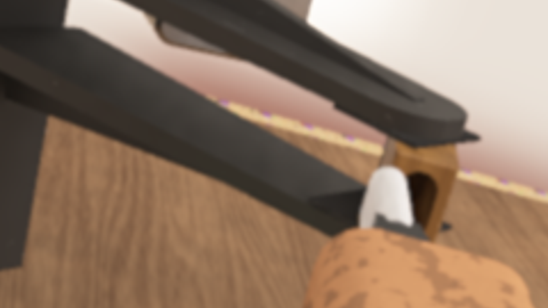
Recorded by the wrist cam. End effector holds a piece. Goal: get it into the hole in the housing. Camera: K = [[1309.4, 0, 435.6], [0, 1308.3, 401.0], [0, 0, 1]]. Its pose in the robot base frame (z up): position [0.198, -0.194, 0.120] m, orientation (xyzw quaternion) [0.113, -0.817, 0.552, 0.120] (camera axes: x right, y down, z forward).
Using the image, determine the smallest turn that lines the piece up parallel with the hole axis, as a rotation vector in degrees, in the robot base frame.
[-1, 0, -2]
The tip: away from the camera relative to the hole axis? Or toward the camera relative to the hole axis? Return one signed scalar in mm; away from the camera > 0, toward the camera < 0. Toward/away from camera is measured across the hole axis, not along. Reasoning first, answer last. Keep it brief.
Tip at (382, 201), hole at (413, 205)
Gap along the axis ≈ 29.7 mm
Pushed straight in, it lands at (382, 141)
Its miss has a component of 64.3 px toward the camera
Scale that way ≈ 5.99 px/mm
Offset = 64.3 / 5.99 = 10.7 mm
Answer: -10.7
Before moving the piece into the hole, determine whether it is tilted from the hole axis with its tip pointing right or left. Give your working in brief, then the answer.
Tip at (382, 201)
30 mm back along its center line: (390, 280)
If it were straight, that would be at (381, 281)
The difference has a component of 9.5 px right
At about 8.4 px/mm, that's 9.5 / 8.4 = 1.1 mm
Its tail end leans asin(1.1 / 30) = 2° that way, so its tip points left
Answer: left
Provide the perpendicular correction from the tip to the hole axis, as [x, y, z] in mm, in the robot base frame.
[-7.9, -1.5, -8.5]
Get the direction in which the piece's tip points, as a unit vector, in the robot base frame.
[0.15, -0.99, 0.05]
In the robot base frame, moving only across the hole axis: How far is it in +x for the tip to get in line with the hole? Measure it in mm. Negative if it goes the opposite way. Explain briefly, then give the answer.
Move right ≈ 4.7 mm, along [-0.94, -0.08, 0.34]
Move away from the camera ≈ 10.7 mm, along [-0.33, -0.10, -0.94]
x: 4.7 × -0.94 + 10.7 × -0.33 = -7.9 mm
Answer: -7.9
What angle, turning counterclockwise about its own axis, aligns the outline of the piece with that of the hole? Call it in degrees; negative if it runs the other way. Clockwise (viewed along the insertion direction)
0
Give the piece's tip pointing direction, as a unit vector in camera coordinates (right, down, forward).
[-0.07, -0.45, 0.89]
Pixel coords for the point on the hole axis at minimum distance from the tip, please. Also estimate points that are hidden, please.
(417, 272)
